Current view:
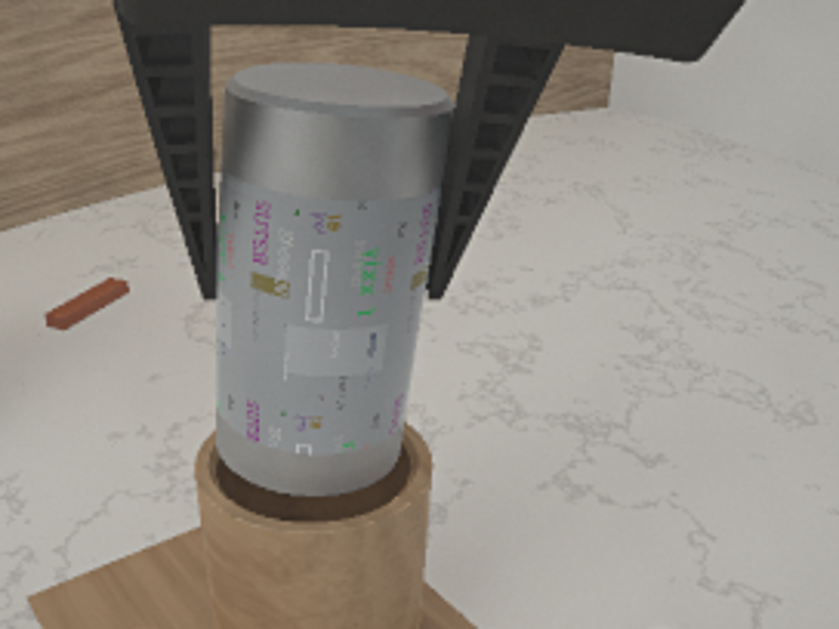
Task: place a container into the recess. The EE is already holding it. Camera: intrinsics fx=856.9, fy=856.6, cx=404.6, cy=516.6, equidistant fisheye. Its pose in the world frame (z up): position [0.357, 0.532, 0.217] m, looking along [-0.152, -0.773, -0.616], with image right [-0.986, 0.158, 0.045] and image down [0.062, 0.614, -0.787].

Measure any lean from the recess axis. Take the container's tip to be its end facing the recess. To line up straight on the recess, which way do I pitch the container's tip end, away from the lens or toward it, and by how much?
Toward the lens, 2°
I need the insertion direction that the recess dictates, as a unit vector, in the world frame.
[0.00, 0.00, -1.00]
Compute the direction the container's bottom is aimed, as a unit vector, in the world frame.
[0.08, -0.04, -1.00]
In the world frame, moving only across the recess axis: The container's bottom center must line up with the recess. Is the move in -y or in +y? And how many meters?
0.004 m +y
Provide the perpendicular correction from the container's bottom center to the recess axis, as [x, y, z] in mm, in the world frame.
[-1.3, 4.1, 0.0]
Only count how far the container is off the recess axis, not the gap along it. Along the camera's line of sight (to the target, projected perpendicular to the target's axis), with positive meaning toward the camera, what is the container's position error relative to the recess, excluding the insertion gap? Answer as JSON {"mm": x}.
{"mm": -4}
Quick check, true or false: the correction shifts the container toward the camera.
True
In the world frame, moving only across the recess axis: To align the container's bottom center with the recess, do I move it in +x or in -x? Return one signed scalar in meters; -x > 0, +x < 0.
0.001
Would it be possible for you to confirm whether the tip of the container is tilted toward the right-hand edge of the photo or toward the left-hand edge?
It is tilted toward the left-hand edge.
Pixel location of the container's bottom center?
(307, 443)
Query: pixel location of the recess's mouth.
(313, 457)
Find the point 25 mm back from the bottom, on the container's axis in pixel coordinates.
(313, 369)
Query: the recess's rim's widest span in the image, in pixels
196
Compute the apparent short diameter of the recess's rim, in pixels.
110
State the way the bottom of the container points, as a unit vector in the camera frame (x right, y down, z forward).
[-0.13, 0.76, 0.63]
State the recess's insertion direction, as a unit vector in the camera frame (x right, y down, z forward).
[-0.05, 0.79, 0.62]
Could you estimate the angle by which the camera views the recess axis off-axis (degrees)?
56
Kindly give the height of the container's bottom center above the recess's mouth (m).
0.002
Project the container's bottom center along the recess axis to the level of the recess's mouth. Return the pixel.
(307, 449)
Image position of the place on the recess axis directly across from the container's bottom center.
(313, 450)
